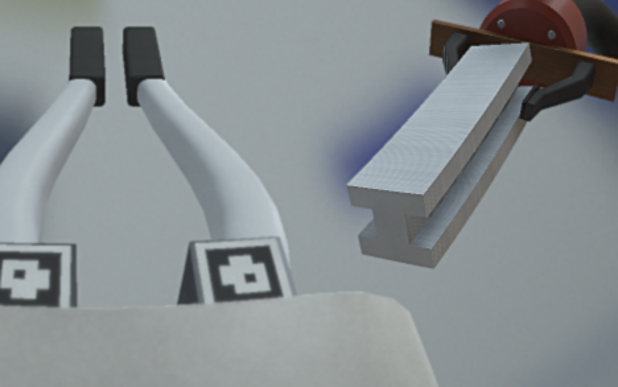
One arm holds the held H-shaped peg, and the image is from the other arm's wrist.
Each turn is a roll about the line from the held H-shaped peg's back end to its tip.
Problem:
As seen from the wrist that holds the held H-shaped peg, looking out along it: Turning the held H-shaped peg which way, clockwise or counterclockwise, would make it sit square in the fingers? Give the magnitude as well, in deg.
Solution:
counterclockwise, 15.7°
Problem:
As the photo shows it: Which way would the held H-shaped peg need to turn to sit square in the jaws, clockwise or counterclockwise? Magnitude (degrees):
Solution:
clockwise, 15.7°
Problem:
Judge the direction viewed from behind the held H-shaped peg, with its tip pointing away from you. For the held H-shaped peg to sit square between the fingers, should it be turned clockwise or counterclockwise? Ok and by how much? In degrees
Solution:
counterclockwise, 15.7°
